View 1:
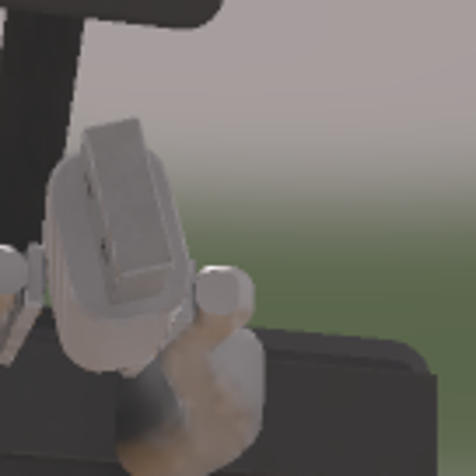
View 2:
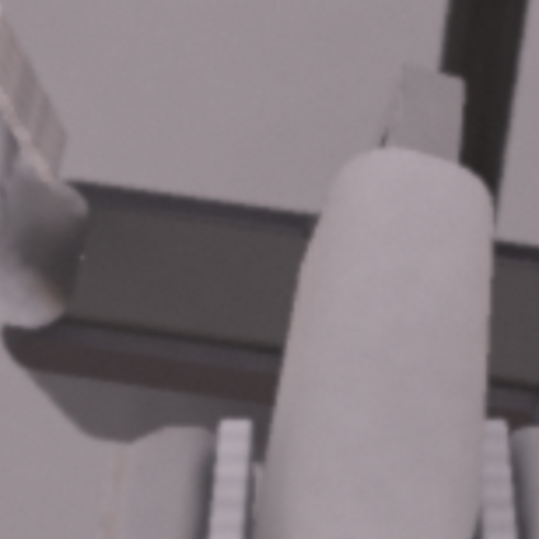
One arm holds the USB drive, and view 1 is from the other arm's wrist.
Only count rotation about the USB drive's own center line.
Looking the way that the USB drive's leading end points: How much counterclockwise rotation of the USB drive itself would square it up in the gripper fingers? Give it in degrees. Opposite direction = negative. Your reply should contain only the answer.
17.3
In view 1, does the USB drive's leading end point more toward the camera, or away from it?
toward
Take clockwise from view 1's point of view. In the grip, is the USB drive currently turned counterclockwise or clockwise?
counterclockwise
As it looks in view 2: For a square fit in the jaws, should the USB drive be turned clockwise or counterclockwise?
counterclockwise
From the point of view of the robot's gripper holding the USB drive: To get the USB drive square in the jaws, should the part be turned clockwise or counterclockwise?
counterclockwise
